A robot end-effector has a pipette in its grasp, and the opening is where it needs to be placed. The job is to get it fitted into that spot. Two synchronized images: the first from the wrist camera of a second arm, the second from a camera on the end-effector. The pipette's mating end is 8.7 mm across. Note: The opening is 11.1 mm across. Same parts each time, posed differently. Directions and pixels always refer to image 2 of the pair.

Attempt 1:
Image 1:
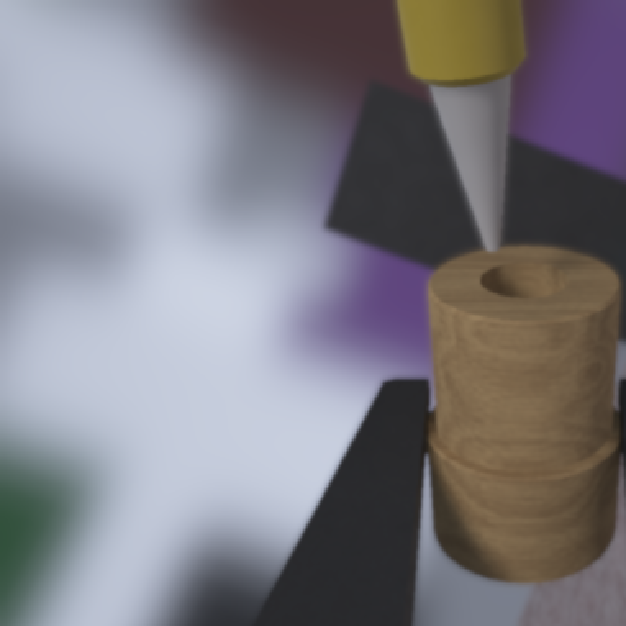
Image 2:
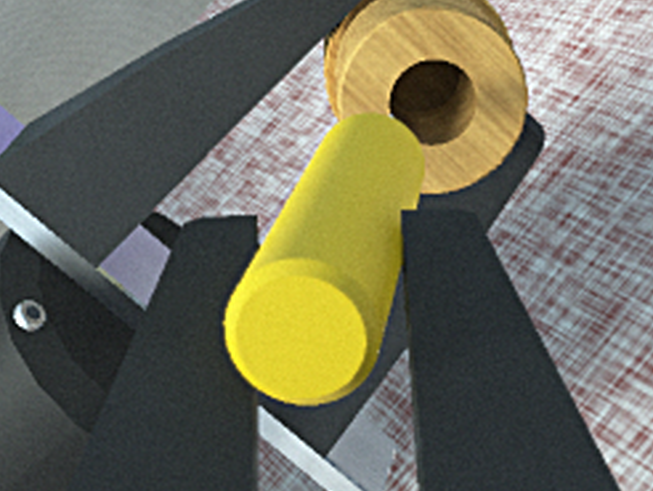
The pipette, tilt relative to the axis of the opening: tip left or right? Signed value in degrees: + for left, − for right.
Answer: -9
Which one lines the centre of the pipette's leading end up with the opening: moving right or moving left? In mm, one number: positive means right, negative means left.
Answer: +6
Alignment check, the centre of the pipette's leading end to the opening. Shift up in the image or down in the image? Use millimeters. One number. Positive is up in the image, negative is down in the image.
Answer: +1
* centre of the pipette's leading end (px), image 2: [388, 121]
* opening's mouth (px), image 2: [433, 102]

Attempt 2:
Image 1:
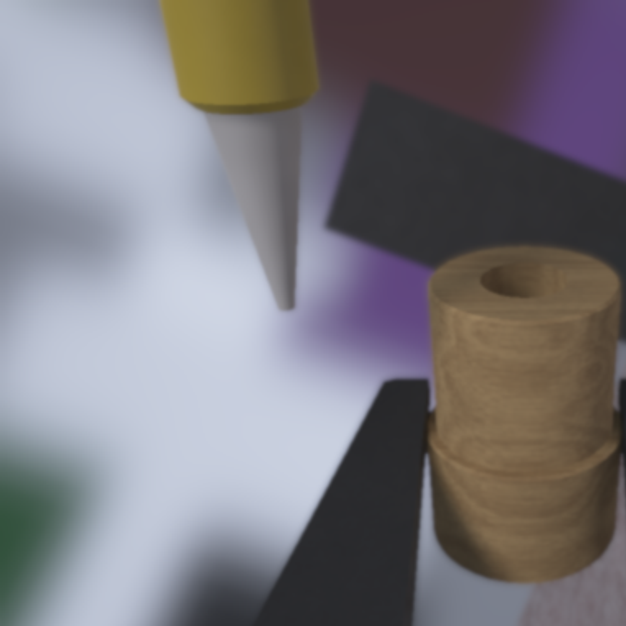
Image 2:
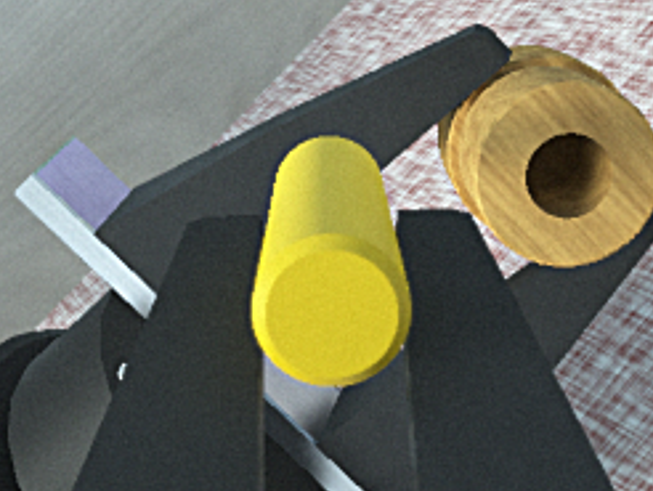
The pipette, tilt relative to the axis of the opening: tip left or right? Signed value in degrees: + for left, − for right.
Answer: 0
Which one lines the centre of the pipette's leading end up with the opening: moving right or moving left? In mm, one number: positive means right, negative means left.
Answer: +31
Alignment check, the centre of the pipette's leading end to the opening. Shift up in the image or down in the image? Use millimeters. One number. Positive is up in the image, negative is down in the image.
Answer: -3
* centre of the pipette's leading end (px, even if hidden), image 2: [328, 158]
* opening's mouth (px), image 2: [568, 176]

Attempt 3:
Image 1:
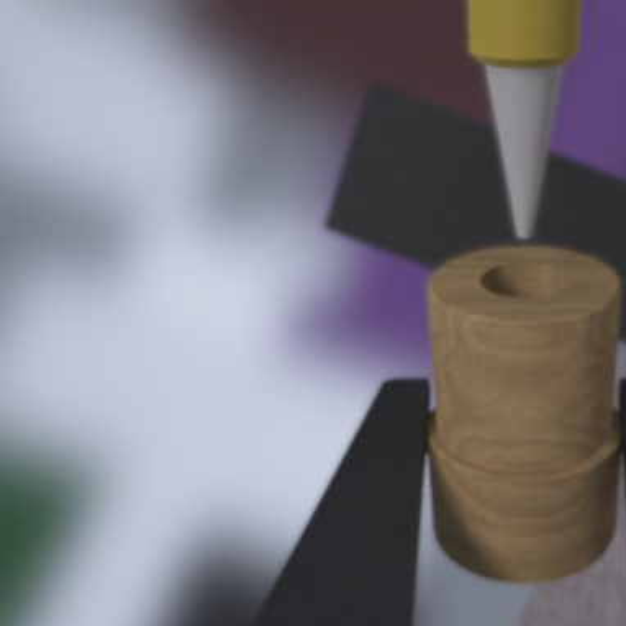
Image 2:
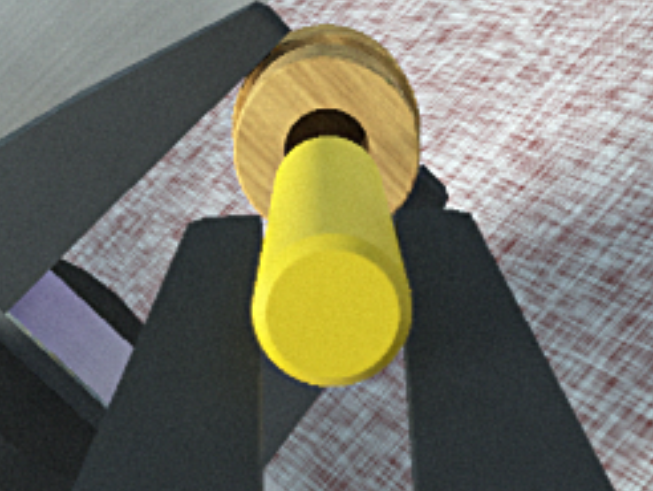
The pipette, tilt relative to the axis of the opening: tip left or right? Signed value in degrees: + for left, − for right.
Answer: 0
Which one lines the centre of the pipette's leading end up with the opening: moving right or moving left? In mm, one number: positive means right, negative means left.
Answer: 0
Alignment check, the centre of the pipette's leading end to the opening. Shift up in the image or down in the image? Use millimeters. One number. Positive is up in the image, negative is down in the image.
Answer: 0
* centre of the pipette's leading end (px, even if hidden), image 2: [327, 158]
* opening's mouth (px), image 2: [326, 151]
